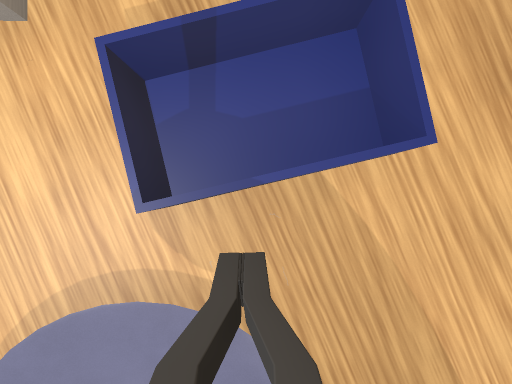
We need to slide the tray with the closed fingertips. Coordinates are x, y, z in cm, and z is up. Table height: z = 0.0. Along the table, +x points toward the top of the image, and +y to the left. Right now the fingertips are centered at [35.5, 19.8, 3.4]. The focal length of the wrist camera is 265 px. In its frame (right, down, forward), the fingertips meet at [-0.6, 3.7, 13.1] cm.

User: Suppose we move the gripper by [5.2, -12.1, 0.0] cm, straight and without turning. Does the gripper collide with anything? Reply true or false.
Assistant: false
